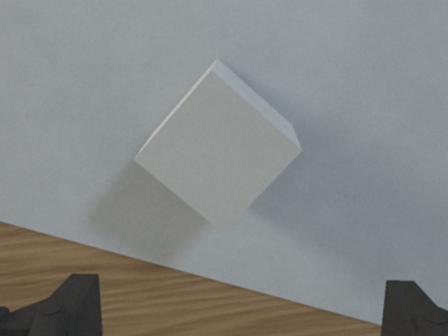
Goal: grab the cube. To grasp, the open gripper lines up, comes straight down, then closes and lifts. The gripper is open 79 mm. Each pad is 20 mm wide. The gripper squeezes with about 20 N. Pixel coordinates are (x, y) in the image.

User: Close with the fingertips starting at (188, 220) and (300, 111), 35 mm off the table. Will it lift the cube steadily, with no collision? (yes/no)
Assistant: yes
